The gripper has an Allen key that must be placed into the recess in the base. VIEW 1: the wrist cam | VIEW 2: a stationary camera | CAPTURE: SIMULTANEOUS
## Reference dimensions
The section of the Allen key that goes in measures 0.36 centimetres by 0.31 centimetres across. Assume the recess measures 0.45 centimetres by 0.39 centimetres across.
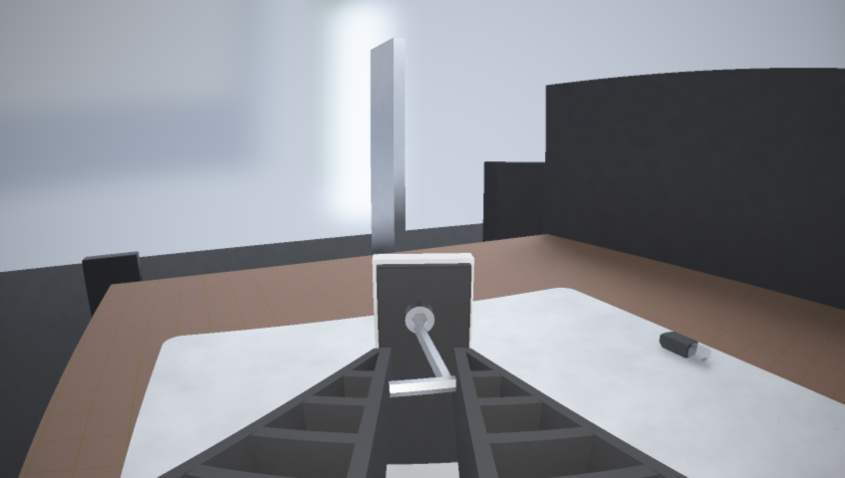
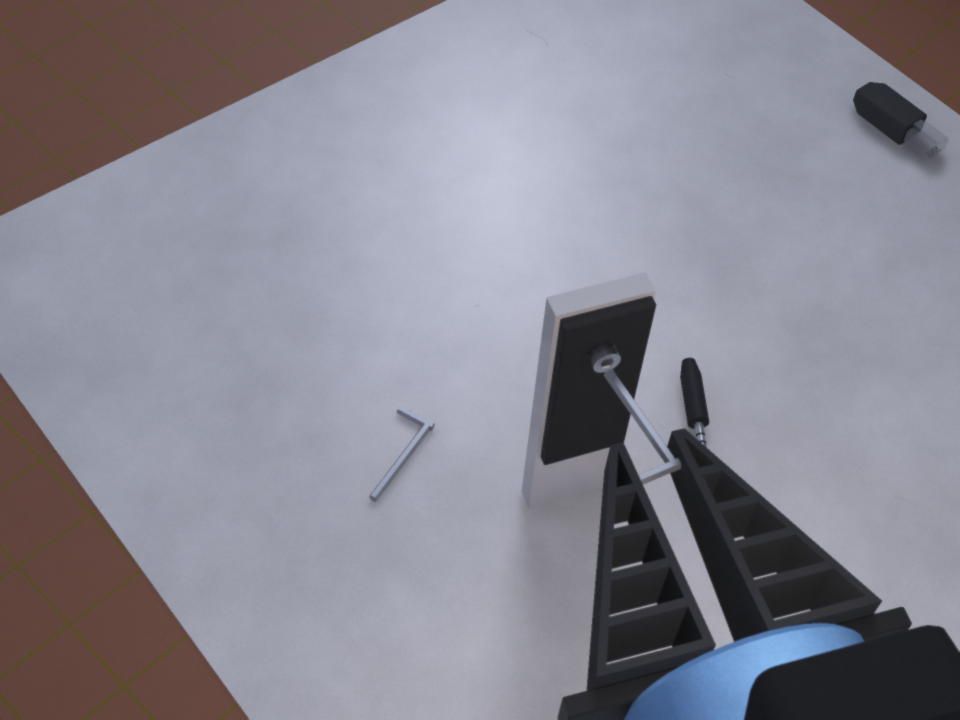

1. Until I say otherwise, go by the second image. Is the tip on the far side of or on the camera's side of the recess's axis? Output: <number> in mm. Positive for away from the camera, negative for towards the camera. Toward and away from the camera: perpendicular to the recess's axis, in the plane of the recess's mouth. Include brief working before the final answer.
The second image: tip at x=608, y=372, recess at x=607, y=363
The first image: tip at x=419, y=328, recess at x=419, y=320
Let g be the gap along the axis, d the offset away from the second image's camera, and s the offset to the right in the second image
s ≈ -0.9 mm
In the second image it looks 2.7 mm out along the axis: 0.86 g + 0.51 d = 2.7
In the first image it looks 2.4 mm out along the axis: 0.37 g + 0.9 d - 0.23 s = 2.4
Solving: g = 2.2 mm, d = 1.5 mm
Answer: 1.5

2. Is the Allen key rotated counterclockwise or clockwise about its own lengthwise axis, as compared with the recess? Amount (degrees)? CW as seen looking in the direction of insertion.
0°

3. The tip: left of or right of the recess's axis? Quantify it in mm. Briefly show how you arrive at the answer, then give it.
Tip at x=608, y=372, recess at x=607, y=363
Gap along the axis ≈ 2.3 mm
Pushed straight in, it lands at x=605, y=366
Its miss has a component of 3.0 px left
Scale that way ≈ 3.26 px/mm
Offset = 3.0 / 3.26 = 0.9 mm
Answer: 0.9 mm left

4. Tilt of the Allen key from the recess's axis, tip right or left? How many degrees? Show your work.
Tip at x=608, y=372
30 mm back along its center line: x=659, y=445
If it were straight, that would be at x=647, y=451
The difference has a component of 13.6 px right
At about 3.4 px/mm, that's 13.6 / 3.4 = 4.0 mm
Its back end leans asin(4.0 / 30) = 8° that way, so its tip points left
Answer: 8° left
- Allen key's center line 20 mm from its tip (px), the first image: x=432, y=353
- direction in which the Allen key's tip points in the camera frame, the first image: [-0.18, -0.15, 0.97]
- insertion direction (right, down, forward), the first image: [-0.05, -0.19, 0.98]
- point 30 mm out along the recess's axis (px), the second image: x=645, y=441
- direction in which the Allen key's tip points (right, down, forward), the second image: [-0.45, -0.71, 0.54]
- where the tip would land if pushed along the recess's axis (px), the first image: x=418, y=325
